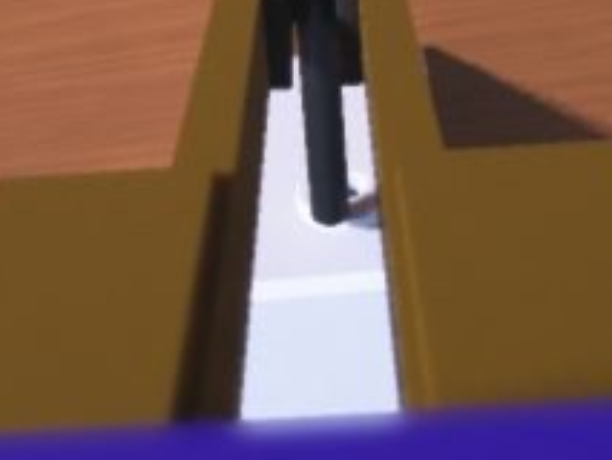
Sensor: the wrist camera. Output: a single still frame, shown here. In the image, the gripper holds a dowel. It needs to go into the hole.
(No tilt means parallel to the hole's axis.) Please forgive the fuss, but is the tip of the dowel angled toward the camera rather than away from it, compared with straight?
Yes
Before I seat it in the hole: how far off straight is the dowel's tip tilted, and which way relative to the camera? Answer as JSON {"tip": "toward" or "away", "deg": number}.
{"tip": "toward", "deg": 3}
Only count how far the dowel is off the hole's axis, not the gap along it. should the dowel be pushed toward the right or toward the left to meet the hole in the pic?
toward the right
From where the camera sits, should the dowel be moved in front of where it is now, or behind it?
behind
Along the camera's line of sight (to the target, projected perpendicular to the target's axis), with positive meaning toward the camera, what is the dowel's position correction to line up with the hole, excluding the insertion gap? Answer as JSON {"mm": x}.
{"mm": -9}
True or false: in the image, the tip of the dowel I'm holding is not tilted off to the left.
False
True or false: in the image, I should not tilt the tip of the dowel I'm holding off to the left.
True
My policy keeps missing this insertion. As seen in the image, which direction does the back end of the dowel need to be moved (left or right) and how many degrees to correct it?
Left, 4 degrees
